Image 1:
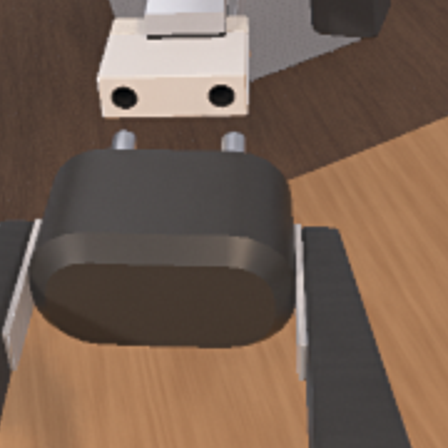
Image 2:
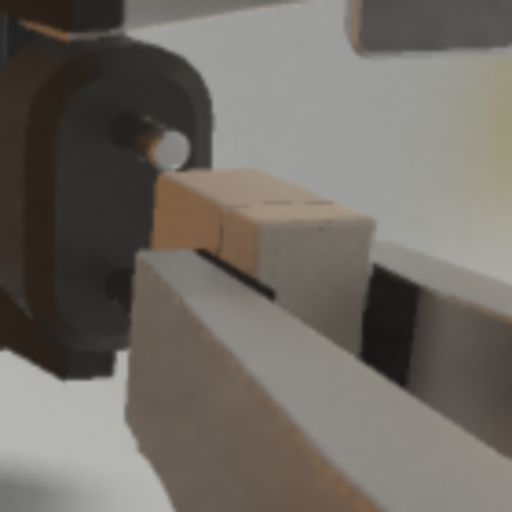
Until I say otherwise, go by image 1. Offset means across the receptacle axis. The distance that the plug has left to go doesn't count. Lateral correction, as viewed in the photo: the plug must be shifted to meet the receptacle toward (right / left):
Left
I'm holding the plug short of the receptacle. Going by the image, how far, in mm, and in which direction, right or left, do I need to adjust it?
2 mm, left
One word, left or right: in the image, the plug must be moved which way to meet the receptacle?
left
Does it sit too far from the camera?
No.
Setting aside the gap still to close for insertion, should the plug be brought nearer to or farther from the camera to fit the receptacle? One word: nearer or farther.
farther
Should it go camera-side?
No.
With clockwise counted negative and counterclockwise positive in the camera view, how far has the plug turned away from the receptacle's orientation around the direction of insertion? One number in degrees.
-2°
